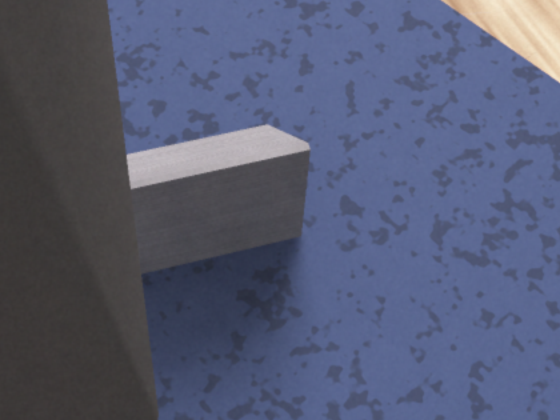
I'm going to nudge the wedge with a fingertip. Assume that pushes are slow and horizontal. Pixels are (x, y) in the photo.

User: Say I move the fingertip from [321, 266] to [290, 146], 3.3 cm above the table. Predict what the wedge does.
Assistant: It slides, and turns counterclockwise by about 30° (seen from above).
